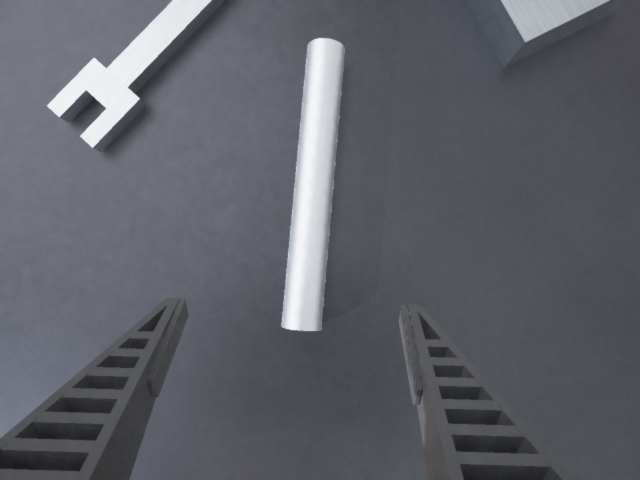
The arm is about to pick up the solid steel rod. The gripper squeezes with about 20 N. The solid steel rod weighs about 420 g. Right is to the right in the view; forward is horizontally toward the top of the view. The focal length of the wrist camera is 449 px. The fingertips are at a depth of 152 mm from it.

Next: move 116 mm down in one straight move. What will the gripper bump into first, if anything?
The table
